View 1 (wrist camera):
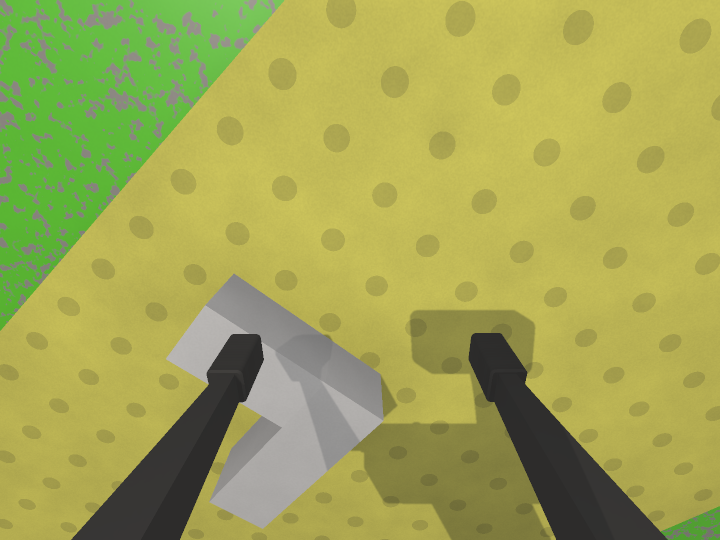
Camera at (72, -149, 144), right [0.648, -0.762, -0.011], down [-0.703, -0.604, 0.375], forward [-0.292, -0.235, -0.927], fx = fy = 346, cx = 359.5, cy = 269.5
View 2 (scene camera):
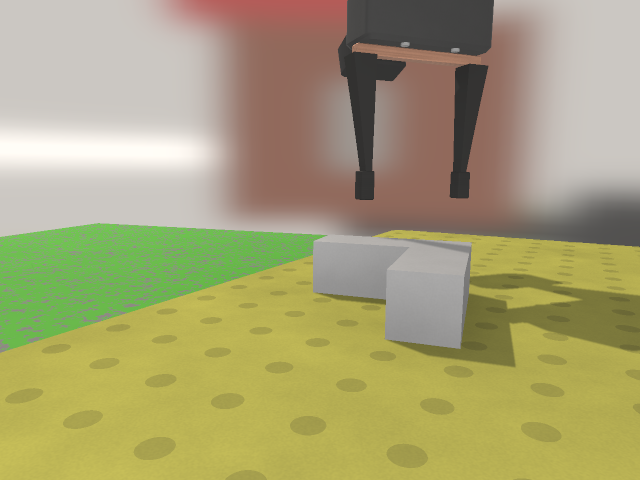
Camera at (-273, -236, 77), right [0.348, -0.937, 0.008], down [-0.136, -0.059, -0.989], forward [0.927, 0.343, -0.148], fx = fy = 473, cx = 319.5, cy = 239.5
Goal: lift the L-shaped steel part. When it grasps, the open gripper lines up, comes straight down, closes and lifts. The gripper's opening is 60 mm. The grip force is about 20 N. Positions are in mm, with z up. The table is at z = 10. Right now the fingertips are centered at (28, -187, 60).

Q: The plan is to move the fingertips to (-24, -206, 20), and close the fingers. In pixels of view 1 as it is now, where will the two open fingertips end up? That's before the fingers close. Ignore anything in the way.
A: (256, 393) and (387, 393)

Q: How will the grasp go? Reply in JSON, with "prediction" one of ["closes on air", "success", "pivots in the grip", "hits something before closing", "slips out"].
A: {"prediction": "success"}

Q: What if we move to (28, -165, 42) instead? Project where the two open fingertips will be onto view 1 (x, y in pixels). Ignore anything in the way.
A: (220, 277) and (405, 276)

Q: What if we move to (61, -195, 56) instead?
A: (356, 281) and (573, 280)

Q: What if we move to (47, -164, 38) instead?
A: (255, 230) and (445, 228)

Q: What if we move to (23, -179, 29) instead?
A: (258, 296) and (419, 295)
